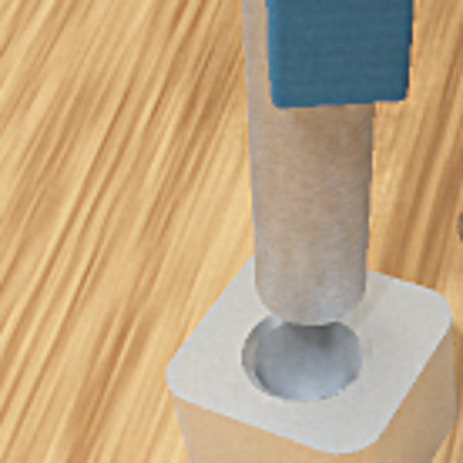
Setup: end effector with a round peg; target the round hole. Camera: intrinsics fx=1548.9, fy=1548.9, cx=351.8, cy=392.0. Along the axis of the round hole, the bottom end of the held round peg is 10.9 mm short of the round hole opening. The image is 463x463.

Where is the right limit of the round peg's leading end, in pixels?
(365, 274)
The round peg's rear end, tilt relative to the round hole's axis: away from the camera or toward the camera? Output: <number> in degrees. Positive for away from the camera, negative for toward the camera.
-8
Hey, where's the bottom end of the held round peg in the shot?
(310, 280)
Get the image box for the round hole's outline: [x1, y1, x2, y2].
[252, 310, 362, 394]
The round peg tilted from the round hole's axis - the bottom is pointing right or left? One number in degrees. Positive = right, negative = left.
-6
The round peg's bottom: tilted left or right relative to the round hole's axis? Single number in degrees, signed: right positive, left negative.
-6
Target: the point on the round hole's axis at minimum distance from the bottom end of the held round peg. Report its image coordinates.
(300, 313)
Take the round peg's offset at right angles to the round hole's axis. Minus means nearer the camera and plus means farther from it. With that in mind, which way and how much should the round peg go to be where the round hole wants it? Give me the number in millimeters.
-8.3 mm
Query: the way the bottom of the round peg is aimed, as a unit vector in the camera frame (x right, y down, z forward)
[-0.02, 0.55, 0.84]
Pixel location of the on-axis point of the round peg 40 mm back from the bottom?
(311, 140)
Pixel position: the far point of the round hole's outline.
(300, 311)
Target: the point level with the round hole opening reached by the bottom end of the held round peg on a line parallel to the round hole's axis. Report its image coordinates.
(317, 318)
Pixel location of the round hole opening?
(306, 351)
